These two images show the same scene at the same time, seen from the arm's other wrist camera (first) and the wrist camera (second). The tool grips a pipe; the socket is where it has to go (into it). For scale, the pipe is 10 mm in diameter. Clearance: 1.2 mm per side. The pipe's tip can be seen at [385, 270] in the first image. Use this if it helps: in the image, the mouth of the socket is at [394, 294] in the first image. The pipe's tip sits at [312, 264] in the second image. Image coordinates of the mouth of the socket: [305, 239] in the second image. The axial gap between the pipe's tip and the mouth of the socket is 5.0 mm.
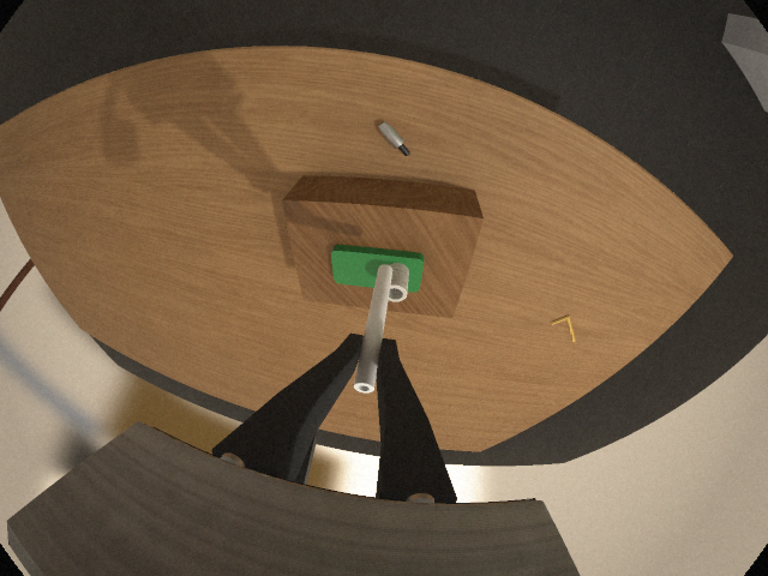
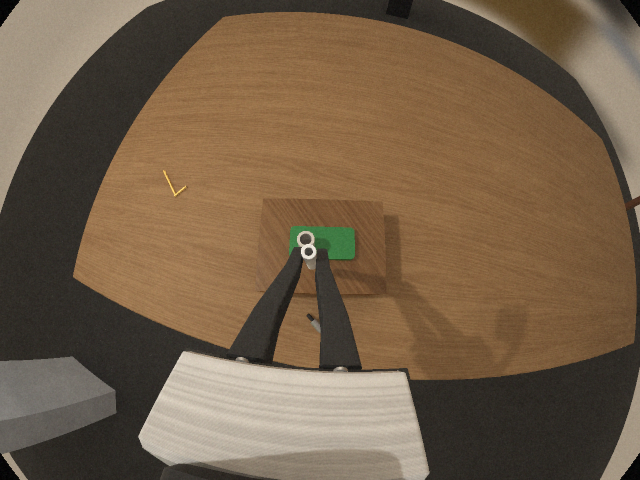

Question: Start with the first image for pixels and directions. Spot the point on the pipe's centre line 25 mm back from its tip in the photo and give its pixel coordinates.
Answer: [380, 294]

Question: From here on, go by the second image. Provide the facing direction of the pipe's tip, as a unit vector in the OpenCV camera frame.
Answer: [-0.01, 0.20, 0.98]

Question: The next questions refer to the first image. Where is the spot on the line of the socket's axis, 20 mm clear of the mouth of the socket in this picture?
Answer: [392, 314]

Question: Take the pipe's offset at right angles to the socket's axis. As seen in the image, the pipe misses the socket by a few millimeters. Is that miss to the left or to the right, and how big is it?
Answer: To the left, 9.4 mm

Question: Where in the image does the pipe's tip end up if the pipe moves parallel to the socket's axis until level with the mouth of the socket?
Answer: [386, 265]

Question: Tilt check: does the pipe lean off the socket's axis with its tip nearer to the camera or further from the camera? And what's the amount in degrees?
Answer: Further, 3.7 degrees

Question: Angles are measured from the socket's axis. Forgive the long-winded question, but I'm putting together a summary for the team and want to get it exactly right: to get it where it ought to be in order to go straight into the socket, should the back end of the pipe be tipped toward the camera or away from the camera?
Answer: Away

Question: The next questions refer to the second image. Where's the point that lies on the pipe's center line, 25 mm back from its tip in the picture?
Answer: [311, 262]

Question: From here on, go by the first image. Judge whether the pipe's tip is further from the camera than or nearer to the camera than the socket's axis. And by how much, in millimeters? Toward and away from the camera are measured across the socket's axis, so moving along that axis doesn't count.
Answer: Nearer, 27.5 mm

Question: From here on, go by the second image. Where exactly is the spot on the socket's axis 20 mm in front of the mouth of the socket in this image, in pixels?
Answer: [304, 233]

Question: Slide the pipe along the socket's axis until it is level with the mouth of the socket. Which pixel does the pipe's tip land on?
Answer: [312, 265]
